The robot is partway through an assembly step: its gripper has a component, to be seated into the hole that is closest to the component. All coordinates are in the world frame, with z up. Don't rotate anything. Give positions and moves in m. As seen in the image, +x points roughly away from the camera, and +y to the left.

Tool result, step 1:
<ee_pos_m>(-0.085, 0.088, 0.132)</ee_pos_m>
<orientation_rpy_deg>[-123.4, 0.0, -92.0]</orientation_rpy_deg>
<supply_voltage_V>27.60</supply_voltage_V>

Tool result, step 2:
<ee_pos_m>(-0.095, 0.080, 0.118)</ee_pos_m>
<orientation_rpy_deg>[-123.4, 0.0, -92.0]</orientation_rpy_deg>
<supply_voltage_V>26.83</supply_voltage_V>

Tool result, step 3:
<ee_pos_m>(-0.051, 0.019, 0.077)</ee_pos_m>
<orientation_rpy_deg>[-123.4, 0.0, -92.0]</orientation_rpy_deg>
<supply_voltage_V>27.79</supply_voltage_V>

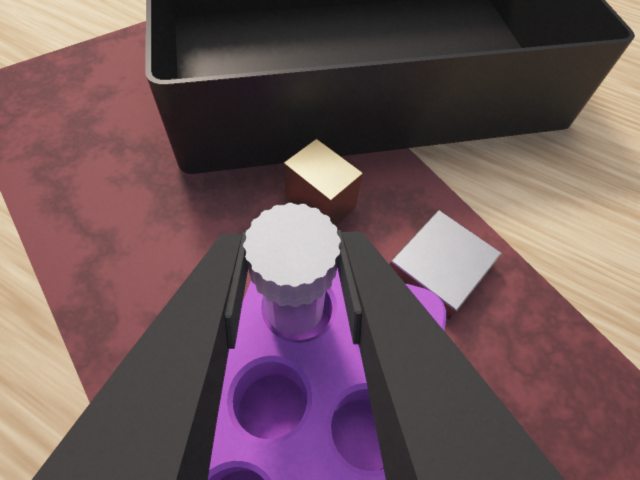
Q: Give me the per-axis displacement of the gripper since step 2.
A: (0.044, -0.061, -0.041)
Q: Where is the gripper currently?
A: (-0.051, 0.019, 0.077)
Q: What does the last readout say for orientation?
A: [-123.4, 0.0, -92.0]
